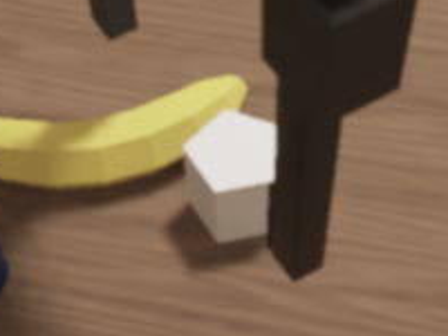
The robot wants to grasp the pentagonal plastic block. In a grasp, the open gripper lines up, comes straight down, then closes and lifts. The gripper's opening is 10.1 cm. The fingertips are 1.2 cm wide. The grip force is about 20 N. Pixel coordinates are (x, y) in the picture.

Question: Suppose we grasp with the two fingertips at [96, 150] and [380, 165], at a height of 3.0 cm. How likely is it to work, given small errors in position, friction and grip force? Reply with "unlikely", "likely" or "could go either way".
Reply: could go either way
